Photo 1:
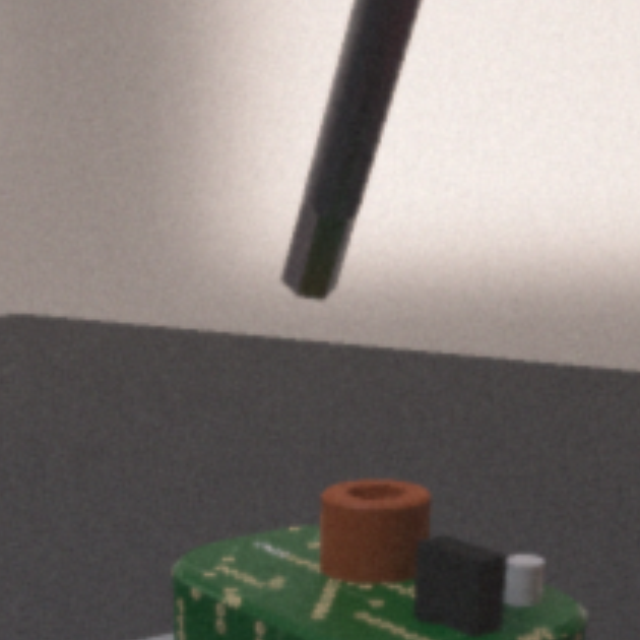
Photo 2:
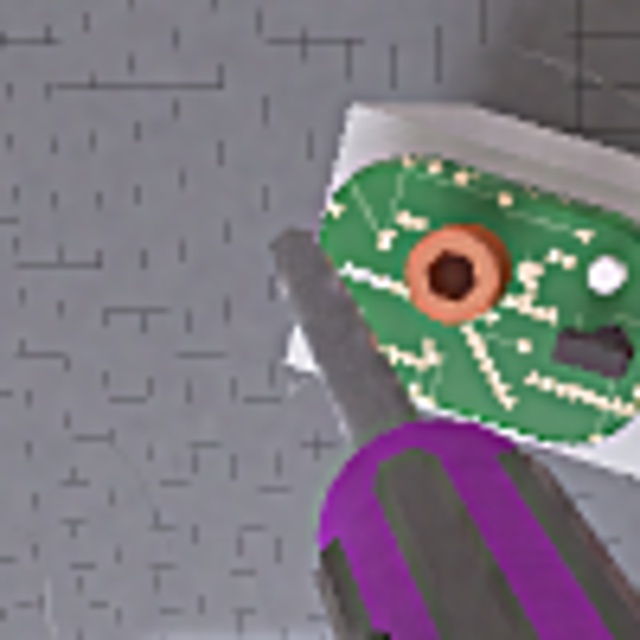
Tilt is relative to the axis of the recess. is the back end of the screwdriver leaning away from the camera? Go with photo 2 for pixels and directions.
no
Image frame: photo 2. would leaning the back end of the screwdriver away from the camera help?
yes
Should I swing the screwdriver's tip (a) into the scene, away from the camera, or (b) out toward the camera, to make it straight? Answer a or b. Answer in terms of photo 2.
b
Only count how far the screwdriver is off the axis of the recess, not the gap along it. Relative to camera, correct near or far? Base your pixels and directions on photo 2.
Near
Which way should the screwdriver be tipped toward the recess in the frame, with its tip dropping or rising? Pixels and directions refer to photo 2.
dropping
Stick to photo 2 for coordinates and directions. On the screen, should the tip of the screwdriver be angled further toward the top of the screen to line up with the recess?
No
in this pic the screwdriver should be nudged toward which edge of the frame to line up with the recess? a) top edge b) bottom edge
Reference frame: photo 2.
b
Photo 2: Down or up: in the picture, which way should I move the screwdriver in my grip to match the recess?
down
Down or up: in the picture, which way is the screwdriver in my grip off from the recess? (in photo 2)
up
